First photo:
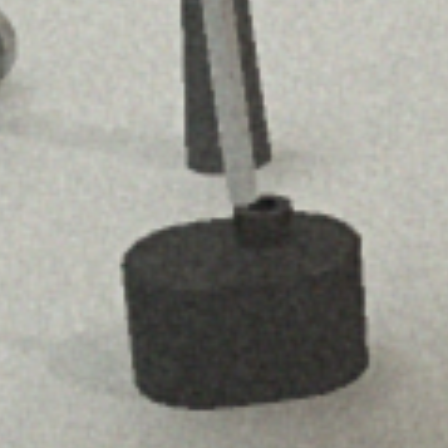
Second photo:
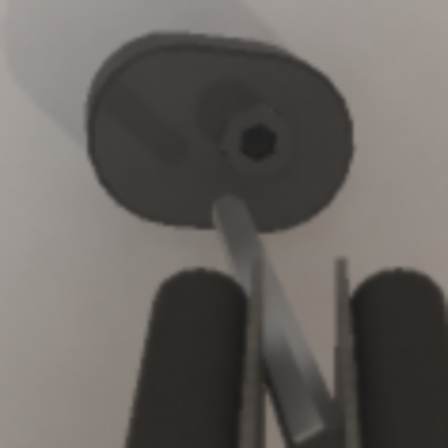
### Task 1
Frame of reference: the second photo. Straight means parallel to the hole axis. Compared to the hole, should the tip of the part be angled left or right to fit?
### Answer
Left.

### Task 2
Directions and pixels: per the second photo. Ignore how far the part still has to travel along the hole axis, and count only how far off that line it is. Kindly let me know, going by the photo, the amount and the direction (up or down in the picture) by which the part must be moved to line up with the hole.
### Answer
Up, 7.6 mm

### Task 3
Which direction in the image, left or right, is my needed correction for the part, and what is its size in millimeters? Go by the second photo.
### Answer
Right, 4.3 mm

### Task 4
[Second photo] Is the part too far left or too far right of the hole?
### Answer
left
